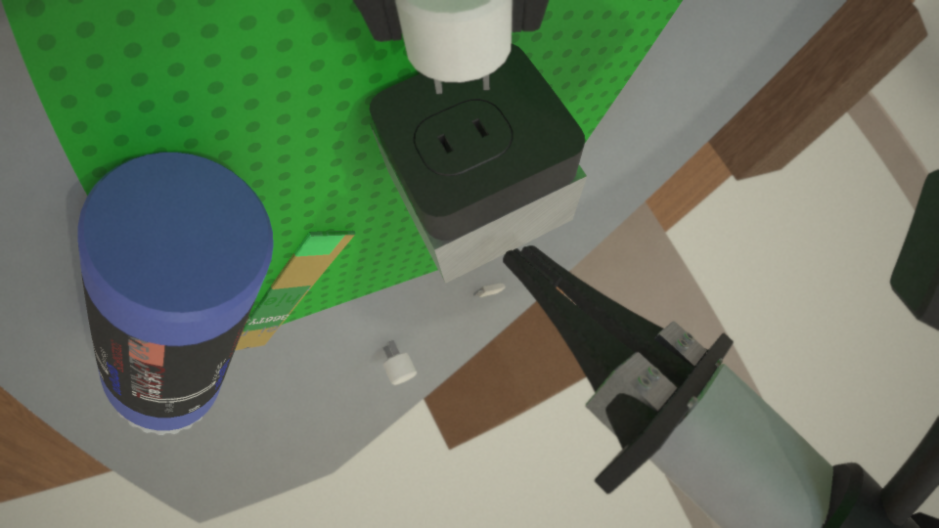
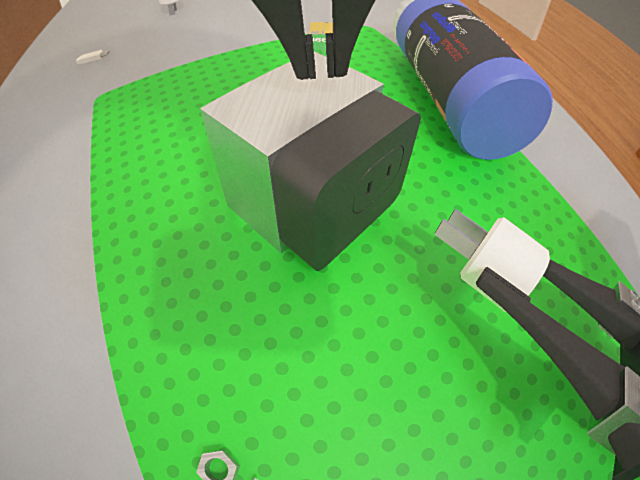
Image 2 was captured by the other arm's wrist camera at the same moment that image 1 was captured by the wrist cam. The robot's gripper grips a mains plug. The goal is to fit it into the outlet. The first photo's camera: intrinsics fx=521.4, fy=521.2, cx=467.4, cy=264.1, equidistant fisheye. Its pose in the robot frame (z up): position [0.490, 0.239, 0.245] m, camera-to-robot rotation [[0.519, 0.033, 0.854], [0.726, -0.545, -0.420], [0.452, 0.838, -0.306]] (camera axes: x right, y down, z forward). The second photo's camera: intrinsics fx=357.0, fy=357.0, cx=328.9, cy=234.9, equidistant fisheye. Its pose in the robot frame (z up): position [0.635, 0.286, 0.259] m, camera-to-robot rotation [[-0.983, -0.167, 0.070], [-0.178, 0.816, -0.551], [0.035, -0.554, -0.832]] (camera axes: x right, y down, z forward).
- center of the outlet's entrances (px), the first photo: x=462, y=135
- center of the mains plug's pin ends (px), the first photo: x=462, y=83
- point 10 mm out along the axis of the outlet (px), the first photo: x=461, y=118
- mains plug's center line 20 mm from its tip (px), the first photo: x=457, y=33
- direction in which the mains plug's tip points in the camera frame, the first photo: [0.05, 0.32, 0.95]
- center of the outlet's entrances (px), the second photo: x=379, y=179
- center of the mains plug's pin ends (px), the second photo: x=444, y=220
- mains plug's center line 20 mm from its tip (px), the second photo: x=490, y=253
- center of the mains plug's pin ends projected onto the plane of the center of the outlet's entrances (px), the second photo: x=379, y=175
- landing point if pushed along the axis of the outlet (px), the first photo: x=467, y=140
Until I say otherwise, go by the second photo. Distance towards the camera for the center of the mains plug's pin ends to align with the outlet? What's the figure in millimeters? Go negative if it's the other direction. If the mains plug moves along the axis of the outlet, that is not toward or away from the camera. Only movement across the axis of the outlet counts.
-2.3
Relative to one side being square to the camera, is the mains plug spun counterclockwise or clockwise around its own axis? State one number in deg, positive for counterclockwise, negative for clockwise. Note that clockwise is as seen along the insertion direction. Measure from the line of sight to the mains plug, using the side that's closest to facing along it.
26
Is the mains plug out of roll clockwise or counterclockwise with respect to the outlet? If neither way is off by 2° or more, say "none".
clockwise
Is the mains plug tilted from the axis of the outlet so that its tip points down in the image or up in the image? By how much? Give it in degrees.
0°
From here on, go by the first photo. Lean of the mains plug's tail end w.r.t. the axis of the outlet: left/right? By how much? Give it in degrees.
0°
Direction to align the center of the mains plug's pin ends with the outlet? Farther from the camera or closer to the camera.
farther
